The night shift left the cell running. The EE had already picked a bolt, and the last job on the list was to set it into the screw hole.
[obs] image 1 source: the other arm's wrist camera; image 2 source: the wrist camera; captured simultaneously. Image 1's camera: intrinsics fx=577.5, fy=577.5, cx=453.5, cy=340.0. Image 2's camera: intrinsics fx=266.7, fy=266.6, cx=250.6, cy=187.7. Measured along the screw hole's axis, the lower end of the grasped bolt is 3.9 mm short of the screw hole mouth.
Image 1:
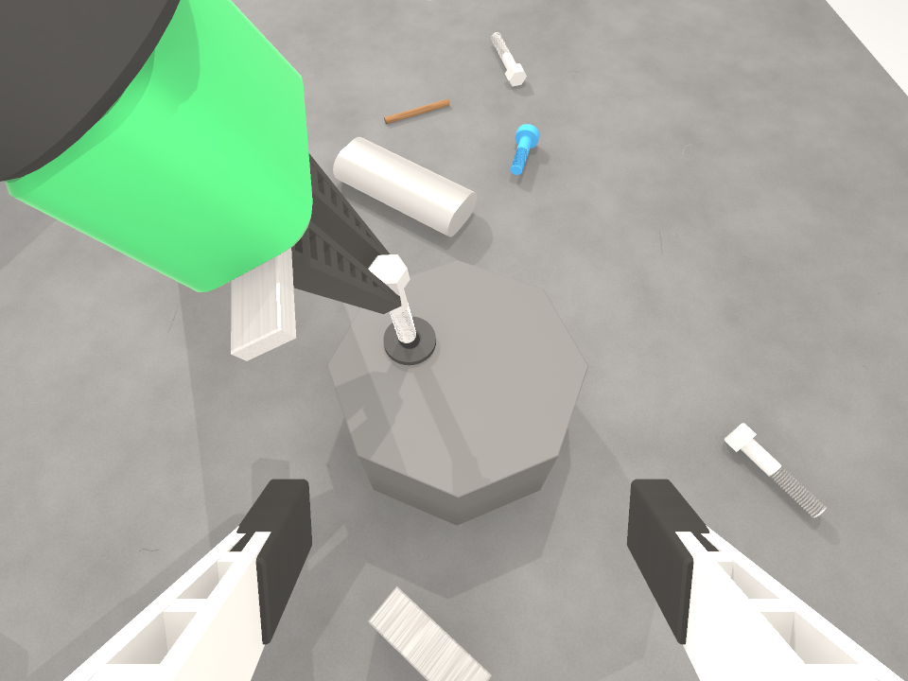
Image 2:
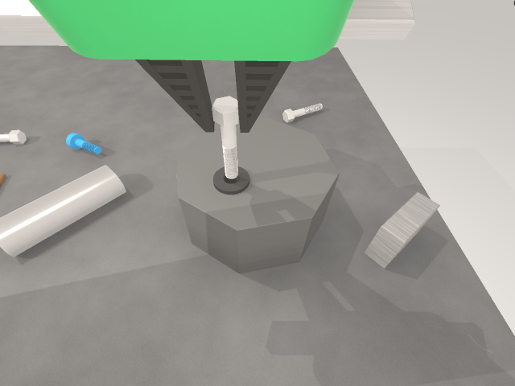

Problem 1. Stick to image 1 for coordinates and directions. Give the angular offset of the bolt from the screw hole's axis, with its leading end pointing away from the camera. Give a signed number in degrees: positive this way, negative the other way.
0
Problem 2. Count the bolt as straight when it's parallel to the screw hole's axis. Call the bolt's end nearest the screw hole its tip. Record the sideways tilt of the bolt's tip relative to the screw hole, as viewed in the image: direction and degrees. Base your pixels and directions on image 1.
Right, 5°
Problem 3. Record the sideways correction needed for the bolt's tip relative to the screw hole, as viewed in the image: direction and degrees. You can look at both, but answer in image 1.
Left, 5°
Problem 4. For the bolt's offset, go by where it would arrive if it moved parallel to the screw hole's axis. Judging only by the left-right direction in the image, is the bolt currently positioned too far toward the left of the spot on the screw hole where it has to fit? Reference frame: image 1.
Yes
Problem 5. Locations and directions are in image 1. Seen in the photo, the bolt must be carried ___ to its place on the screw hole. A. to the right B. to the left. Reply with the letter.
A
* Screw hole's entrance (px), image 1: (409, 338)
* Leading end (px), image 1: (407, 335)
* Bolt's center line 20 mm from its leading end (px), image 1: (399, 311)
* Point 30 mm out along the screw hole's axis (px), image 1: (404, 301)
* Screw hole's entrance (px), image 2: (231, 177)
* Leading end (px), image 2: (231, 174)
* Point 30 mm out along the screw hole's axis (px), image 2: (228, 138)
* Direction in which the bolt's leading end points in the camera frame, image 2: [-0.01, 0.62, 0.79]
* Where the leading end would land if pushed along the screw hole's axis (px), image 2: (232, 178)
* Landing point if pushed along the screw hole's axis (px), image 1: (407, 339)
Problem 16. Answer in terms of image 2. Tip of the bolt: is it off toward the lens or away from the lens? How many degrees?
Away from the lens, 5°
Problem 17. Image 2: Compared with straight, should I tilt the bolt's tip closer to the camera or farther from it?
Closer to the camera.
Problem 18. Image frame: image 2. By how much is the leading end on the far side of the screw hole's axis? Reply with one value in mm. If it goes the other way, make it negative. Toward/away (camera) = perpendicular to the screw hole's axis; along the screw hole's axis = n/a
-0.9
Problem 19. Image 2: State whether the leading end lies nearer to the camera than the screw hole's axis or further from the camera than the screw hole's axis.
Nearer
